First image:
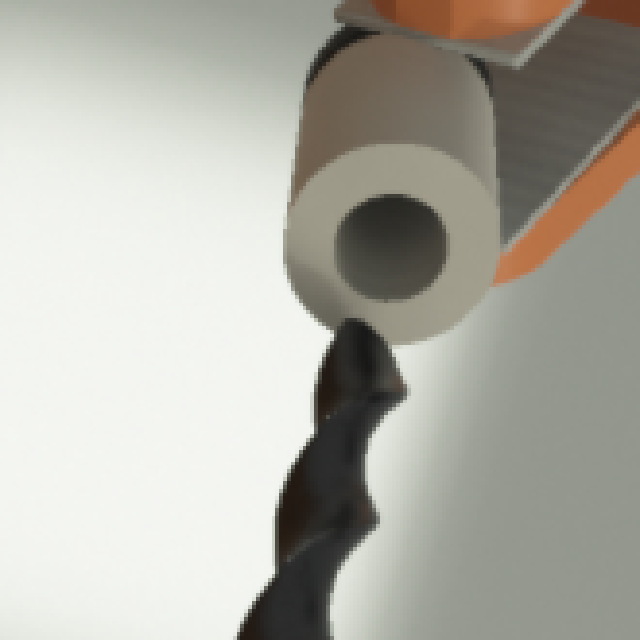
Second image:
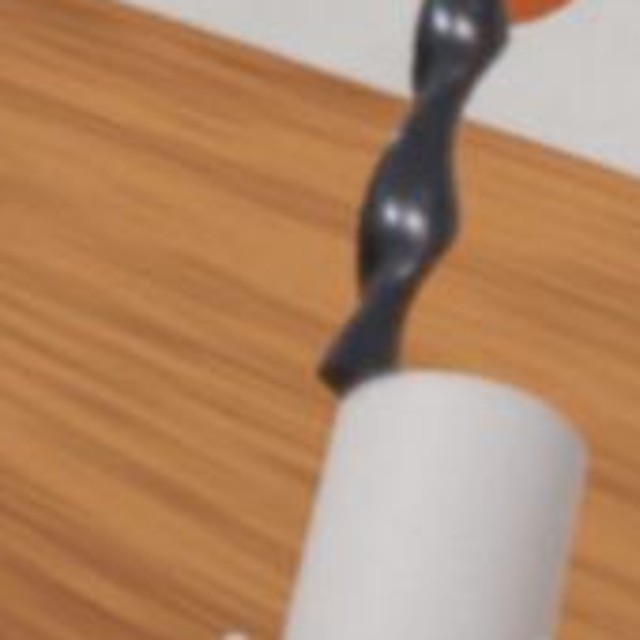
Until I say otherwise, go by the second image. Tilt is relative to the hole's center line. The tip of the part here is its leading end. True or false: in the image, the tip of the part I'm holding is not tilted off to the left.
False

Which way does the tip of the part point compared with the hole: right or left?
Left

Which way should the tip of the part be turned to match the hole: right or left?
Right

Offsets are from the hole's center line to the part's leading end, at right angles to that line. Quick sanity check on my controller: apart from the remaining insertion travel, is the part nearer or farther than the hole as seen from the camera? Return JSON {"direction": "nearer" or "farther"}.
{"direction": "farther"}

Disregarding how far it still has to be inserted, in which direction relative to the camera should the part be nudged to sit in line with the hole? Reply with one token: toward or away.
toward

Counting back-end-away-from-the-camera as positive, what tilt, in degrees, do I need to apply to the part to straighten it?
-6 degrees

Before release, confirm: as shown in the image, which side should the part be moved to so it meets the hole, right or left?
Right

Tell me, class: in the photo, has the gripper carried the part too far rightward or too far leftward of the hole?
It has carried it too far leftward.

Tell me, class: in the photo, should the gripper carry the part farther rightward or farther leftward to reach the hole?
It should carry it farther rightward.
